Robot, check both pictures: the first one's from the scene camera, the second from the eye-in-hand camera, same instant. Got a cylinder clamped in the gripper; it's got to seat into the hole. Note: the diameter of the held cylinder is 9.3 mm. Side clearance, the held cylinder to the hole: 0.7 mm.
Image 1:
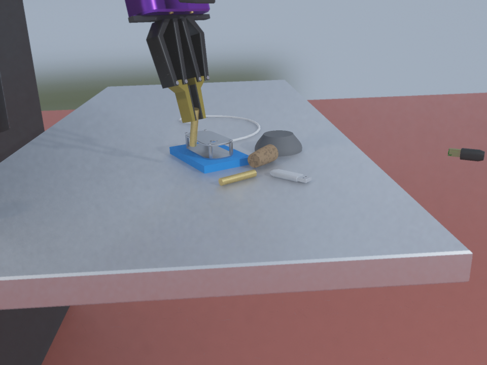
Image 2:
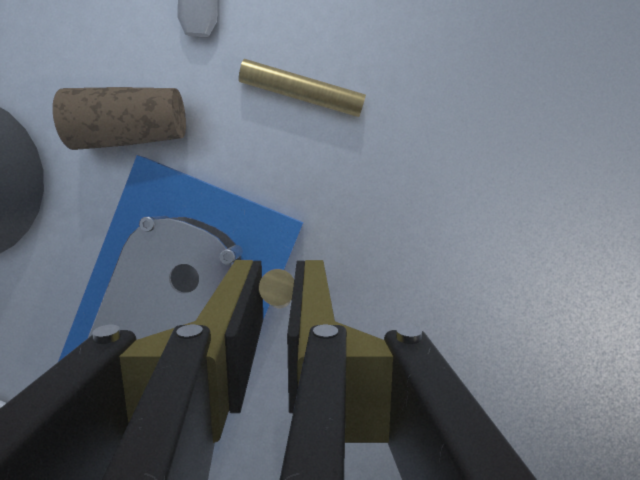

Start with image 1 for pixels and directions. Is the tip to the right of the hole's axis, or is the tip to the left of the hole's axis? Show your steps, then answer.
Tip at (192, 145), hole at (213, 141)
Gap along the axis ≈ 1.3 mm
Pushed straight in, it lands at (192, 146)
Its miss has a component of 20.9 px to the left
Scale that way ≈ 0.77 px/mm
Offset = 20.9 / 0.77 = 27.1 mm
=> left
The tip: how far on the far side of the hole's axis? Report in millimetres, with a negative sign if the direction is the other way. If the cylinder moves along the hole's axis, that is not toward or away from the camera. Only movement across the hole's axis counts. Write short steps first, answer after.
Image 1: tip at (192, 145), hole at (213, 141)
Image 2: tip at (279, 295), hole at (184, 278)
Let g be the gap along the axis, d the offset away from image 1's camera, and s the offset to the right in image 1
s ≈ -27.3 mm
In image 1 it looks -4.1 mm out along the axis: 0.97 g + 0.25 d + 0.01 s = -4.1
In image 2 it looks -24.8 mm out along the axis: 0.3 g + 0.93 d + 0.2 s = -24.8
Solving: g = 1.5 mm, d = -21.3 mm
=> -21.3
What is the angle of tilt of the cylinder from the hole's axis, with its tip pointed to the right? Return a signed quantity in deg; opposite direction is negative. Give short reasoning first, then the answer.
Tip at (192, 145)
50 mm back along its center line: (195, 109)
If it were straight, that would be at (190, 106)
The difference has a component of 5.1 px to the right
At about 0.81 px/mm, that's 5.1 / 0.81 = 6.3 mm
Its rear end leans asin(6.3 / 50) = 7° that way, so its tip points to the left
=> -7
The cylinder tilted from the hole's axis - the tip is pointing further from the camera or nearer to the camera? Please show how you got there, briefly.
If it were straight, the cylinder would be seen about 75° from end-on
It's seen about 64° from end-on
Its rear end leans 75 - 64 = 11° nearer to the camera, so its tip points further from the camera
=> further
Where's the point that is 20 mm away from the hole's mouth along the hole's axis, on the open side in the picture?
(212, 126)
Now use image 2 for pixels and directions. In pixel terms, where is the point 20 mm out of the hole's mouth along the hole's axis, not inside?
(166, 289)
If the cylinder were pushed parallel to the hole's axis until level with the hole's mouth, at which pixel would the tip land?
(279, 294)
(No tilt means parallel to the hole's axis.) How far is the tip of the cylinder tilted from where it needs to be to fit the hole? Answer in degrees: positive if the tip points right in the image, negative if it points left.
-4°
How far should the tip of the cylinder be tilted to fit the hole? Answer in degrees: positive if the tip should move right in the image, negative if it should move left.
+4°
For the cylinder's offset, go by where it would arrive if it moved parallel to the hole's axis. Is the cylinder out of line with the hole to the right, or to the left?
right
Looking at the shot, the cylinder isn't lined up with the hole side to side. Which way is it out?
Right
